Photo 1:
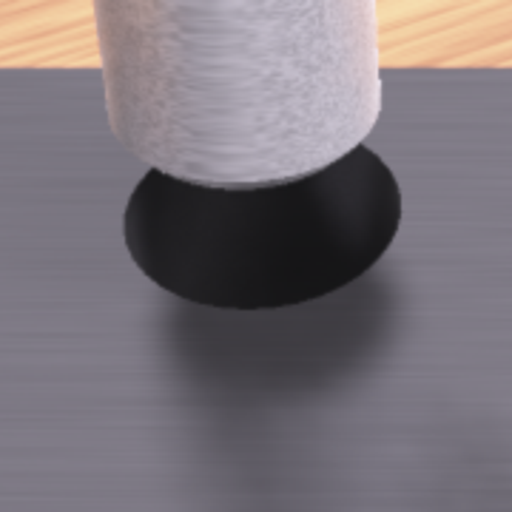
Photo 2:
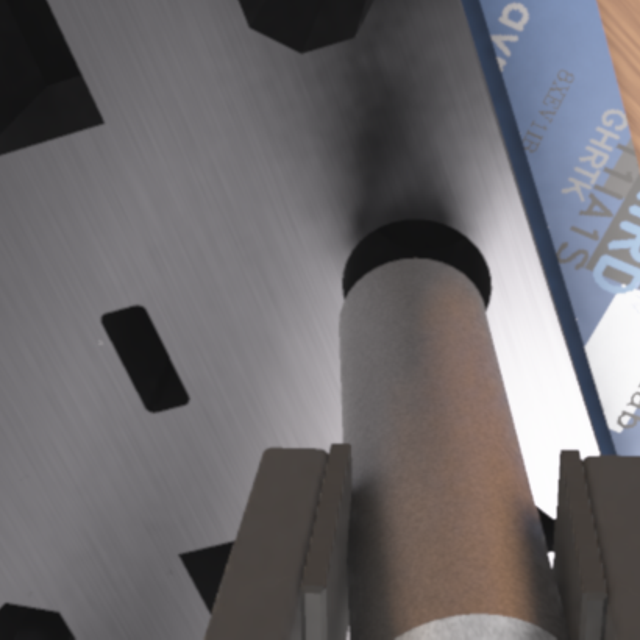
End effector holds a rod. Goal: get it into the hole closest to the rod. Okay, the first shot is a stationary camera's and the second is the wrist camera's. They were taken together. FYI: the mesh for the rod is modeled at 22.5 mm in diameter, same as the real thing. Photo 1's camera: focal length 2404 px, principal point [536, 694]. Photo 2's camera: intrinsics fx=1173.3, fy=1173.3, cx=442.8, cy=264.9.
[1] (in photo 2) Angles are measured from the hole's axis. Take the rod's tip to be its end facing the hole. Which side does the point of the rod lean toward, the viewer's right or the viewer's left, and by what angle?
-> The viewer's left, 6.4°

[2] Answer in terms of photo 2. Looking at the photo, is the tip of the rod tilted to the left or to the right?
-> To the left.

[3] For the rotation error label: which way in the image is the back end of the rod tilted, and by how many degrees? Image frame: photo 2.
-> Right, 6.4°
